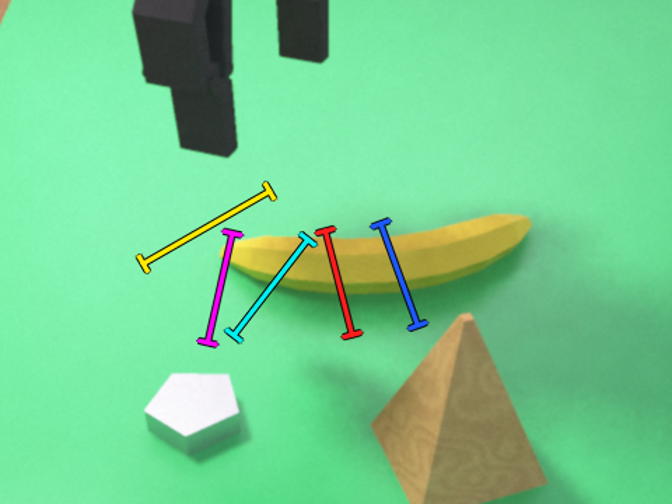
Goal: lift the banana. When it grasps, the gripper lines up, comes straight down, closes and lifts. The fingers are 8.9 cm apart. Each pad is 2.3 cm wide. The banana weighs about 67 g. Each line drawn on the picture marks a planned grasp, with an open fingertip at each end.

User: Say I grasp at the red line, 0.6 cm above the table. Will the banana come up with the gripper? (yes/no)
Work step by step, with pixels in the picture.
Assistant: Open fingertips: [325, 230] and [352, 334]
Way in: clear.
The fingers overlap it by 1.8 cm from their tips.
Width at the pads: 3.2 cm
Once gripped, the pads press on it head-on.
Weight: about 67 g
Center of mass: [389, 256], 2.7 cm horizontally from the middle of where it's gripped
The pads can hold that.
Answer: yes
